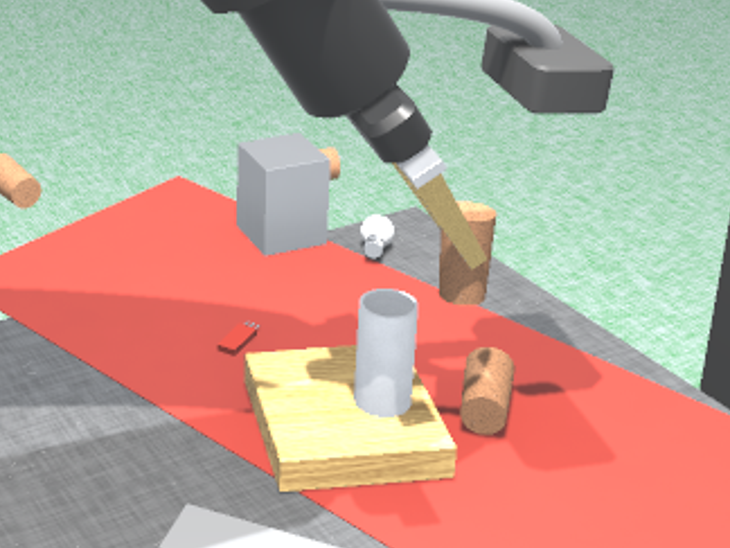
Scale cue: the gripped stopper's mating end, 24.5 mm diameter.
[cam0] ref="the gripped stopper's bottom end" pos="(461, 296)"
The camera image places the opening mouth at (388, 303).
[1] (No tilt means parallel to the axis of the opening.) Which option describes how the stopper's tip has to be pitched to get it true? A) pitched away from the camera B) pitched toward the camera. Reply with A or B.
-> A
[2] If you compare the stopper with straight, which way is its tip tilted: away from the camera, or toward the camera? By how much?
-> Toward the camera, 6 degrees
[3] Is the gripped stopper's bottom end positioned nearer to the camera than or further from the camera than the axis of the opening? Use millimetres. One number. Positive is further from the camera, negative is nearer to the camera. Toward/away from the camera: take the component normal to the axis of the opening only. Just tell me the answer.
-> +12.4
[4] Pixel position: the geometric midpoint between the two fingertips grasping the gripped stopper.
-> (466, 249)
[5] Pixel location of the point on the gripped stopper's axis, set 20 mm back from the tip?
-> (465, 259)
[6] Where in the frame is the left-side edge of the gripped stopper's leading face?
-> (438, 293)
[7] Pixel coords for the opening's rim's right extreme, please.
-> (414, 306)
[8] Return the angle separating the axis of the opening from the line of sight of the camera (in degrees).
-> 59°
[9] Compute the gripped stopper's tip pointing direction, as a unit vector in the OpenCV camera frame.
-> [0.00, 0.95, 0.31]
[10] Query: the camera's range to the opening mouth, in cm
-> 69.4 cm
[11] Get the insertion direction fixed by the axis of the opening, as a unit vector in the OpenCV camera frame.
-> [0.03, 0.92, 0.40]
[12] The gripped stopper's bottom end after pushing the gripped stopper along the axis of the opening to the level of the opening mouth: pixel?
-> (461, 298)
